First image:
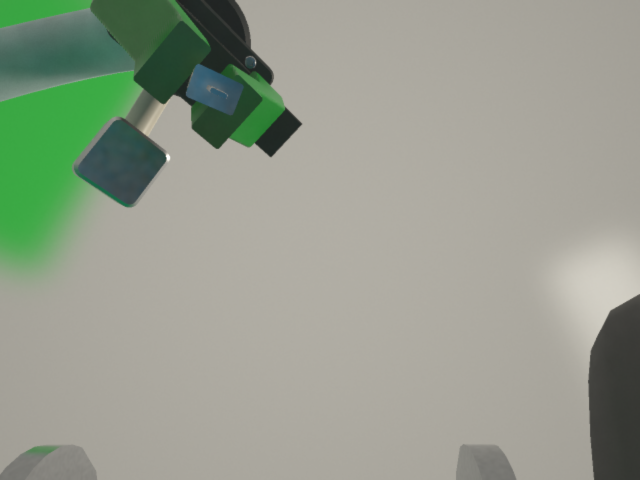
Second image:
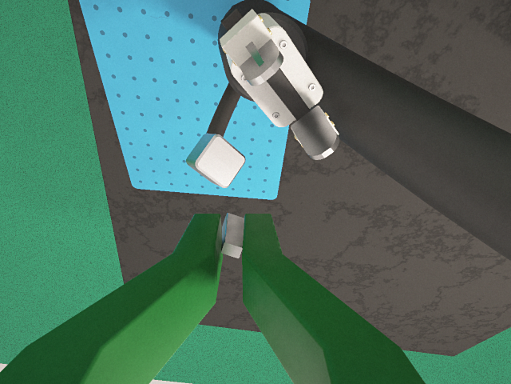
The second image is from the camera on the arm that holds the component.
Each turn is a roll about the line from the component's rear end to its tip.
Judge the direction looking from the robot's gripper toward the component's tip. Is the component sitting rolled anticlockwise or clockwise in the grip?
clockwise
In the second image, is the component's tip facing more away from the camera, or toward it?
away
